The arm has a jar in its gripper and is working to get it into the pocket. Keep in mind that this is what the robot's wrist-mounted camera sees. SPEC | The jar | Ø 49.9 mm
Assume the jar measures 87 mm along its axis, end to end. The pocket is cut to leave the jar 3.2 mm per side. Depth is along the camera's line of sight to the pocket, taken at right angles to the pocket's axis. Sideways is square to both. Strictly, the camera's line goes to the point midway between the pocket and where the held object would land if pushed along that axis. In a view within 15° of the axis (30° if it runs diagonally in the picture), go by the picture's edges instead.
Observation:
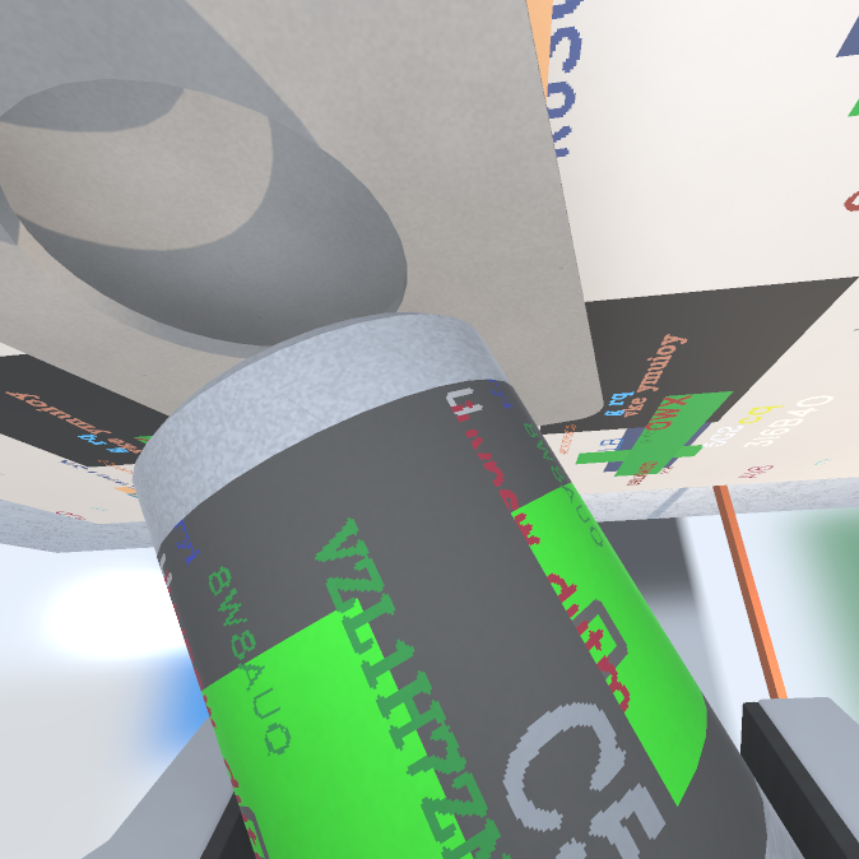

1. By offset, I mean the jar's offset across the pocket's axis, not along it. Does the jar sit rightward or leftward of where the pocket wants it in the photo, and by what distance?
Rightward, 17 mm

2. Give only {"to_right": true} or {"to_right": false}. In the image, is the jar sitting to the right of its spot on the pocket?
{"to_right": true}

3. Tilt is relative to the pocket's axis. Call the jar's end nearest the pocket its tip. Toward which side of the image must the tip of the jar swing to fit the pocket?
Right

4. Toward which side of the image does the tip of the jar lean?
Left
